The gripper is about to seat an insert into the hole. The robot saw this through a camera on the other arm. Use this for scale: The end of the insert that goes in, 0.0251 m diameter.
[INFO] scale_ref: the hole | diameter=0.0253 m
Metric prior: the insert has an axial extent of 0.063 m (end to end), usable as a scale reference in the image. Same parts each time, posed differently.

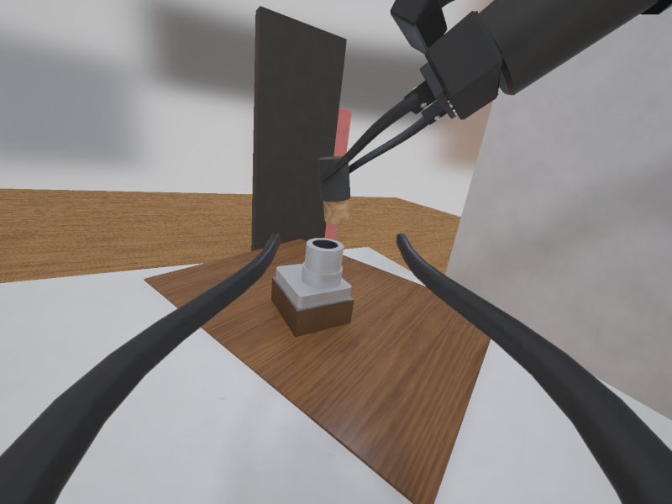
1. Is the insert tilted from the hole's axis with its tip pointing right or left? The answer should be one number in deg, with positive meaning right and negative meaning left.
+10.3

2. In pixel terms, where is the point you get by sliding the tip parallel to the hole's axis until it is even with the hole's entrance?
[334, 240]

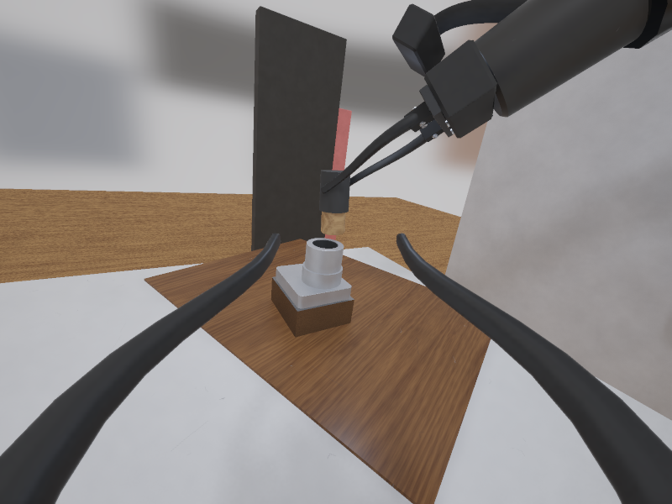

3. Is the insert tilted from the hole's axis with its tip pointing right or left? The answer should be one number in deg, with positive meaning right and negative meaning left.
+3.9

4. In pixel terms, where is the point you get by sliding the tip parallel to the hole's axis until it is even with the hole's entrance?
[331, 239]

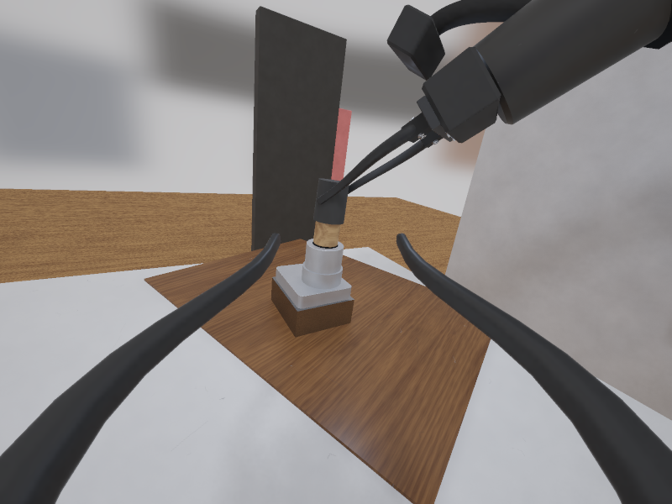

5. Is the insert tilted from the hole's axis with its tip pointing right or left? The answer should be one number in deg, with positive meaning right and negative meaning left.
-1.4

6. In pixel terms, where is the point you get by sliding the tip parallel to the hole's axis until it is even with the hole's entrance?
[325, 243]

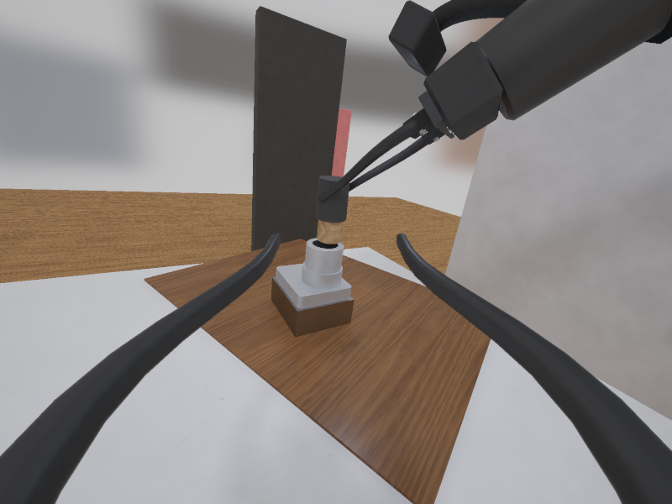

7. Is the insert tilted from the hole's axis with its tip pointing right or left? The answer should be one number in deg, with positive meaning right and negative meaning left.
+1.5

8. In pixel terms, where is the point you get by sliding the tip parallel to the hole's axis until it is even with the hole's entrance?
[328, 242]

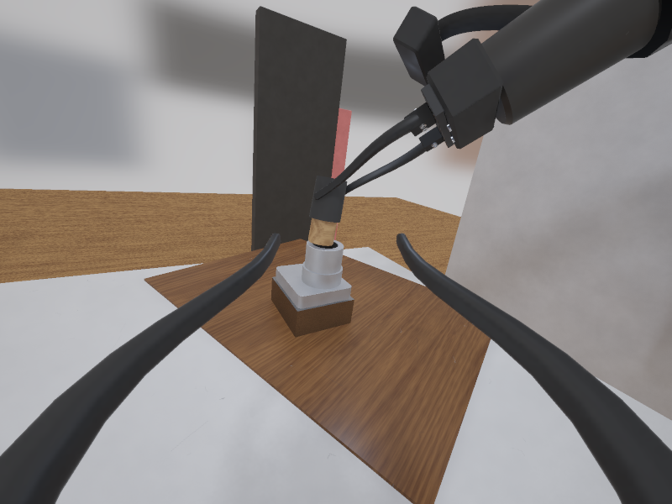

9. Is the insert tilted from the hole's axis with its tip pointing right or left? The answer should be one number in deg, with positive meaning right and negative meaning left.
-4.0

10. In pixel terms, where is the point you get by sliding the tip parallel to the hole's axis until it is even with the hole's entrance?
[320, 246]

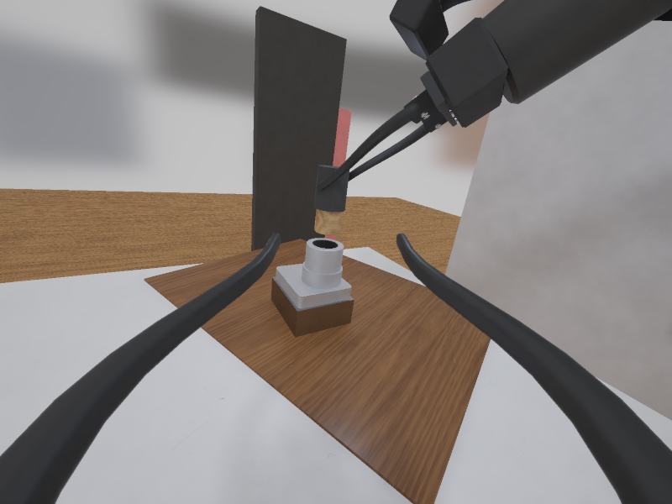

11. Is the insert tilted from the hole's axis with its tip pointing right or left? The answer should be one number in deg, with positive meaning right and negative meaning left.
0.0

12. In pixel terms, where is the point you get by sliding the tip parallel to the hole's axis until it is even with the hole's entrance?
[325, 243]

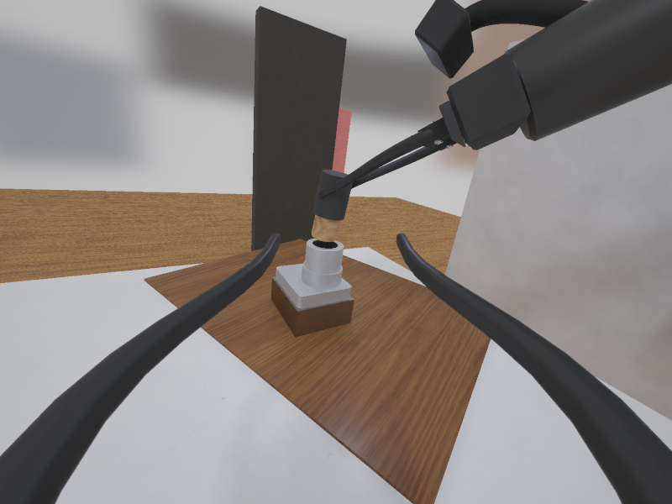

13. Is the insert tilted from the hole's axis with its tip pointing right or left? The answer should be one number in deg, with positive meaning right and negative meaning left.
-6.2

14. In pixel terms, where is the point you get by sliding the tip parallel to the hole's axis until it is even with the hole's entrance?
[322, 245]

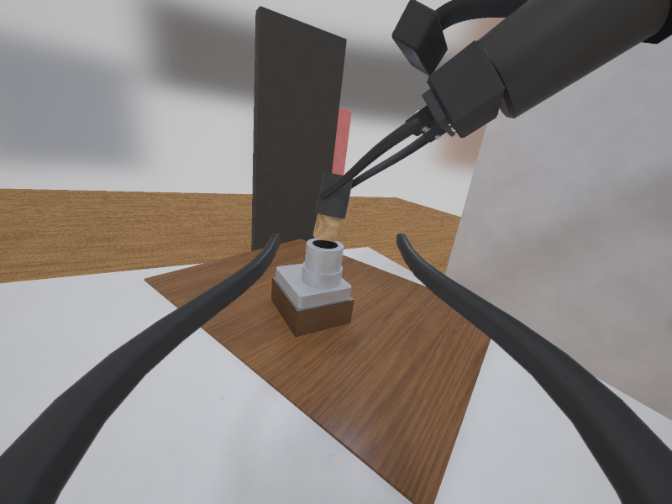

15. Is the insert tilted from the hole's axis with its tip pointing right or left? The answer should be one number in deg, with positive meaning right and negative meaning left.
-5.6

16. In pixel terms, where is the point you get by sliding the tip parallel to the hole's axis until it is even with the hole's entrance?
[324, 244]
